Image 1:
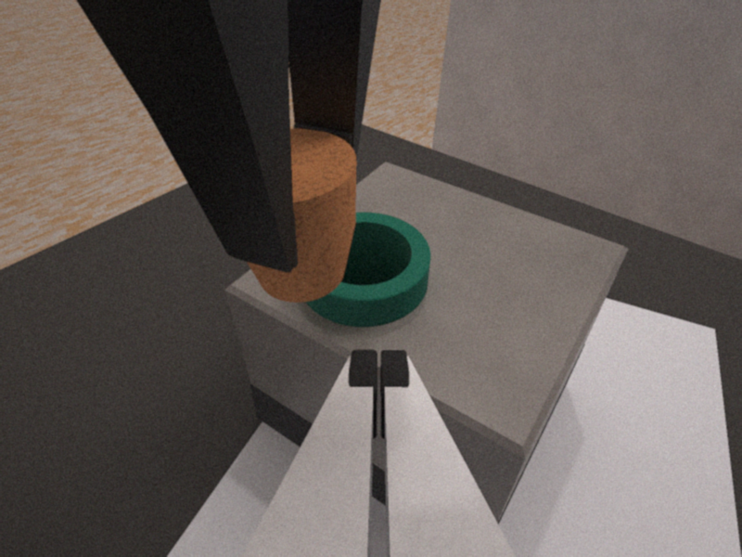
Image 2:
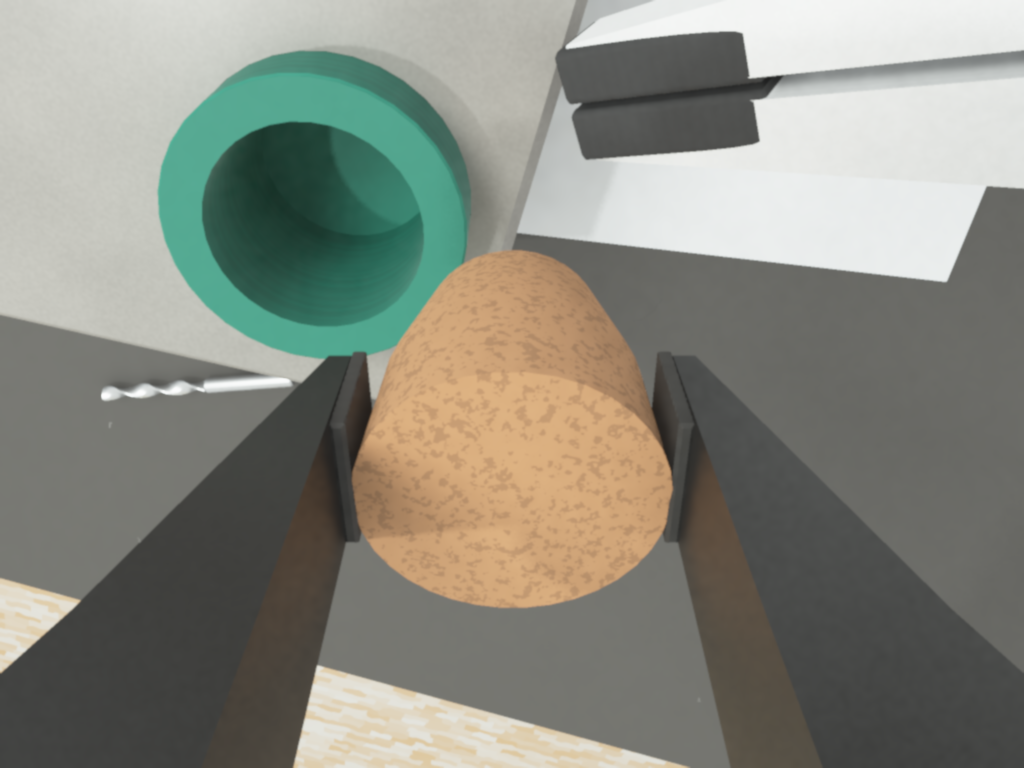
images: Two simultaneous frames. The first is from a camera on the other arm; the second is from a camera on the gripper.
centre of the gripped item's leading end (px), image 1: [301, 271]
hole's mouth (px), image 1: [363, 251]
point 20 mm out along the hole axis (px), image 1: [362, 205]
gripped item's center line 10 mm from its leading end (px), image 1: [297, 245]
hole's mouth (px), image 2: [313, 231]
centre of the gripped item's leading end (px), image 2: [513, 328]
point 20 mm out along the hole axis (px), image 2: [284, 292]
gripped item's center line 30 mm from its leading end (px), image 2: [512, 464]
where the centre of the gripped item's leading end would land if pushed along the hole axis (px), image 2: [513, 280]
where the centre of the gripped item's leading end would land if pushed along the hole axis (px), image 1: [306, 306]
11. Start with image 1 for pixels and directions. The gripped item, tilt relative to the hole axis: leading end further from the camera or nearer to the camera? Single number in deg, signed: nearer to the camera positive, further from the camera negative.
+1
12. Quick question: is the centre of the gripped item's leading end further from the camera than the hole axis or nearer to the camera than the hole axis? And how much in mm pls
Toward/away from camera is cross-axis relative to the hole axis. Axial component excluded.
nearer, 25.0 mm
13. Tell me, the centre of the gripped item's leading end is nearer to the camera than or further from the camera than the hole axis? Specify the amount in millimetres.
nearer, 25.0 mm
